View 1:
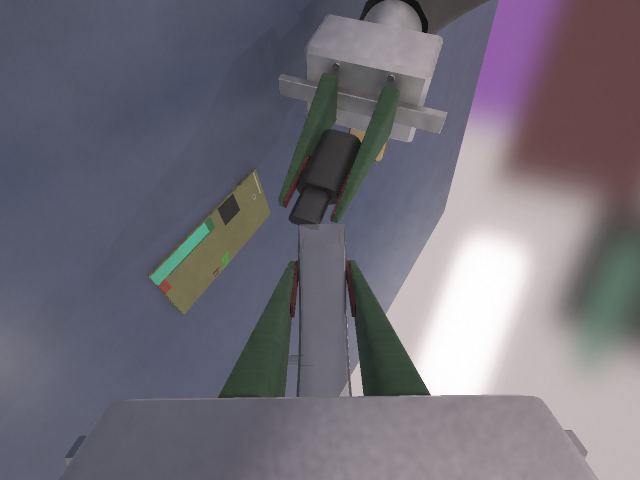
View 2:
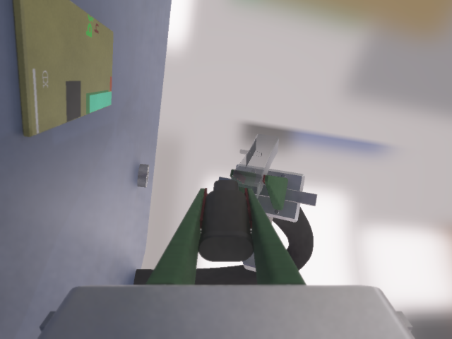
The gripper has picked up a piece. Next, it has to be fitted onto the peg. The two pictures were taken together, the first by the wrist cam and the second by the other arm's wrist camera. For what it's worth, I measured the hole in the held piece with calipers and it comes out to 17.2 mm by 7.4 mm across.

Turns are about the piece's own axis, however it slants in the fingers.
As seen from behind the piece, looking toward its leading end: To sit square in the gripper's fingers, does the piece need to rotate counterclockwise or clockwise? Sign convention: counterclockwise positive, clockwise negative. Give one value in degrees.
0
